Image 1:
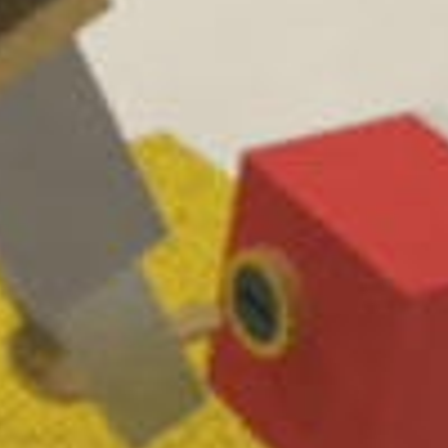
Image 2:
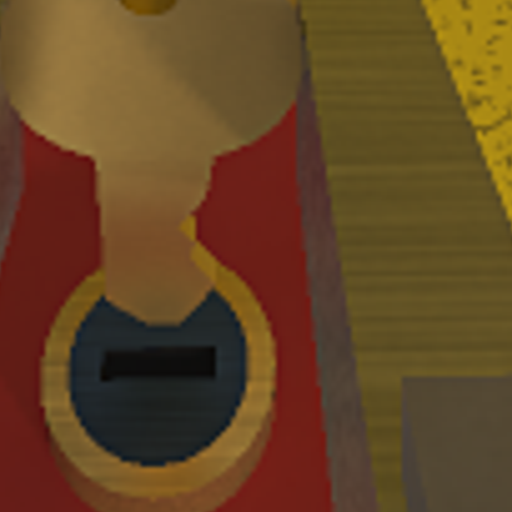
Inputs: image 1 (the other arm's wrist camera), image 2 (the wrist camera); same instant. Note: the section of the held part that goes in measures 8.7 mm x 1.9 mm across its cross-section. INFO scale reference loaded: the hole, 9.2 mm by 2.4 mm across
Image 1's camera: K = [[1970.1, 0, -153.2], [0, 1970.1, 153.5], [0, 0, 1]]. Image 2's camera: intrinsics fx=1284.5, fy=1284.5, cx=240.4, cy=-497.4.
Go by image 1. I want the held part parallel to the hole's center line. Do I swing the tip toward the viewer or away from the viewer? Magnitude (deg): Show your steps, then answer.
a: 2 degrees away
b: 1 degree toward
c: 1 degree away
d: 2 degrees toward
Tip at (219, 311)
30 mm back along its center line: (67, 358)
If it were straight, that would be at (68, 352)
The difference has a component of 2.4 px away from the viewer
At about 2.66 px/mm, that's 2.4 / 2.66 = 0.9 mm
Its tail end leans asin(0.9 / 30) = 2° that way, so its tip points toward the viewer
Final answer: a

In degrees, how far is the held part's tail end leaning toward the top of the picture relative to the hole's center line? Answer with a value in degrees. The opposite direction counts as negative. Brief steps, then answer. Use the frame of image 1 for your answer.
Tip at (219, 311)
30 mm back along its center line: (67, 358)
If it were straight, that would be at (68, 352)
The difference has a component of 5.5 px toward the bottom of the picture
At about 6.04 px/mm, that's 5.5 / 6.04 = 0.9 mm
Its tail end leans asin(0.9 / 30) = 2° that way, so its tip points toward the top of the picture
Final answer: -2
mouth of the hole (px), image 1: (255, 304)
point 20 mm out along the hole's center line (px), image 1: (156, 330)
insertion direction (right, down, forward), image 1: [0.91, -0.20, 0.37]
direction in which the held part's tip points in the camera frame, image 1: [0.91, -0.23, 0.34]
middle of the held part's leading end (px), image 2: (164, 311)
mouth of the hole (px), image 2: (158, 363)
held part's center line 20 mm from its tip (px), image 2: (156, 138)
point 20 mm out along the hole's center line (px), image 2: (149, 211)
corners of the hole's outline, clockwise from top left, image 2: (102, 348), (215, 346), (215, 378), (100, 380)
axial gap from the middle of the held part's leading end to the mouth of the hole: 6.9 mm
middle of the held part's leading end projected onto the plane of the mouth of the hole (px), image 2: (167, 360)
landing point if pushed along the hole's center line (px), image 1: (252, 302)
